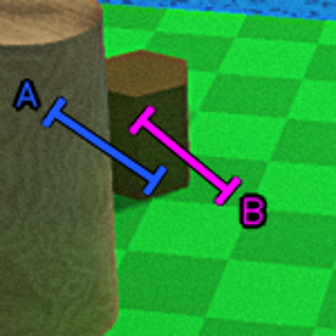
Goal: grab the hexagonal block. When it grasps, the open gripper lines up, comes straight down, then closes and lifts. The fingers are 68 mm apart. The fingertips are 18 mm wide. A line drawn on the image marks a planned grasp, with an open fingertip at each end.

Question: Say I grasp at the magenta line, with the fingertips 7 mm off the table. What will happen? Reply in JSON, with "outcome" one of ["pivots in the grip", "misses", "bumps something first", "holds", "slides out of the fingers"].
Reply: {"outcome": "holds"}
